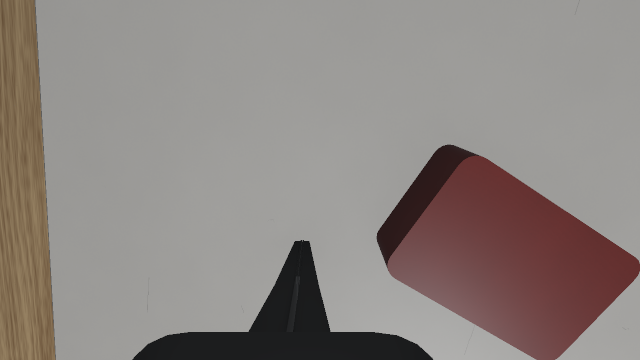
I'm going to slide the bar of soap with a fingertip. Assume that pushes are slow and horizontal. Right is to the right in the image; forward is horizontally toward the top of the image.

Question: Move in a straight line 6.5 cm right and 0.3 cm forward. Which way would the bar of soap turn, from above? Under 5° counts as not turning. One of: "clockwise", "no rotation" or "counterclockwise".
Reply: no rotation

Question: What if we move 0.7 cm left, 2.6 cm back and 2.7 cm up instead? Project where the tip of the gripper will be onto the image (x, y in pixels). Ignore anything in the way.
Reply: [284, 338]

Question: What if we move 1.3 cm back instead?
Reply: [302, 277]

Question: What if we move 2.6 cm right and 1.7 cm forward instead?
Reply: [356, 221]
